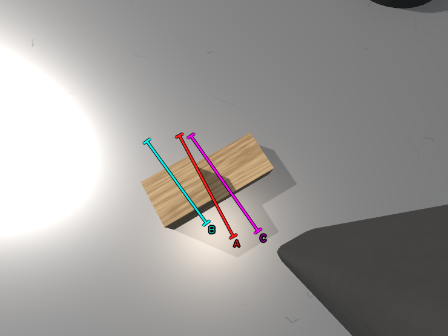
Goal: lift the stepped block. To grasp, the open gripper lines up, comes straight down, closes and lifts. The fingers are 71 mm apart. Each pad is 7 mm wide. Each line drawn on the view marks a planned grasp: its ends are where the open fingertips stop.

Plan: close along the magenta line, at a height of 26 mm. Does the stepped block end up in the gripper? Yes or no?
No
